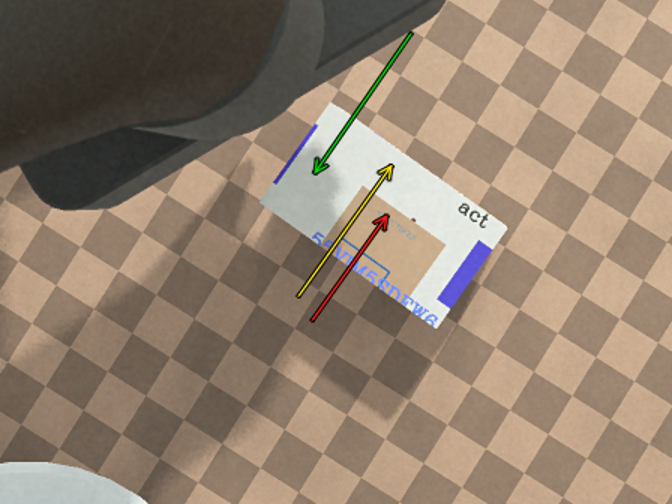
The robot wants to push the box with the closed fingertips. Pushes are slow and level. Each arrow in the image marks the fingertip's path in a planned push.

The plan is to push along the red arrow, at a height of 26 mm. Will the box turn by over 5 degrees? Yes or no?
No
